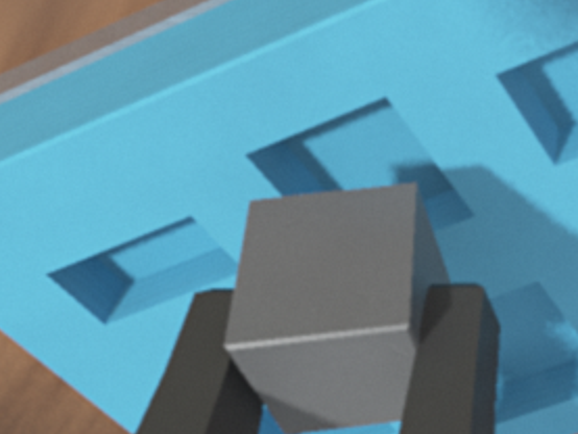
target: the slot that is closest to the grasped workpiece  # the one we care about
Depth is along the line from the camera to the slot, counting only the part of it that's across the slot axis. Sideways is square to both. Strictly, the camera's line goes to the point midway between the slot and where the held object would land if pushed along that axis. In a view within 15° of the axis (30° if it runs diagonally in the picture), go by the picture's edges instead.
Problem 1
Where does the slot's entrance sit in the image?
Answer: (363,186)

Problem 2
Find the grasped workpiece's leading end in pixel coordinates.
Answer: (356,240)

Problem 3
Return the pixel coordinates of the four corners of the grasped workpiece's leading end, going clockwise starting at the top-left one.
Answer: (249,197), (416,180), (450,278), (302,294)

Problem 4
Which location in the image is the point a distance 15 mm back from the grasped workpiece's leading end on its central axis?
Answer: (348,333)

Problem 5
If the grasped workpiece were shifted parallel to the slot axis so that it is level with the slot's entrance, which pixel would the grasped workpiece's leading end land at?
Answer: (370,194)

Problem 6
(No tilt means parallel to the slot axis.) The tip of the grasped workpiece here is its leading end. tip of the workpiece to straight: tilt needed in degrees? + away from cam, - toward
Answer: +7.7°

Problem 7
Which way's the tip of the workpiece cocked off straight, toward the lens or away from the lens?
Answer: Toward

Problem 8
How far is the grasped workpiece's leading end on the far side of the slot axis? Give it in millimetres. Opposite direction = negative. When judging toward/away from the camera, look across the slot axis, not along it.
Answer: 1.0

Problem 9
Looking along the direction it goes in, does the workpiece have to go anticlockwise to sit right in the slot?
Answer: Yes

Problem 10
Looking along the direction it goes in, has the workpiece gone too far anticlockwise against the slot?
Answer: No

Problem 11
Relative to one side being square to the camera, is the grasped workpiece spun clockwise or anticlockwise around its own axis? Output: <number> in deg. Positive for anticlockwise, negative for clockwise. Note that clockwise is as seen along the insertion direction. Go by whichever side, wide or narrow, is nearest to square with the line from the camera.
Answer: 18.5

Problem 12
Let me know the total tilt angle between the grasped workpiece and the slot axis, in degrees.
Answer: 11.4
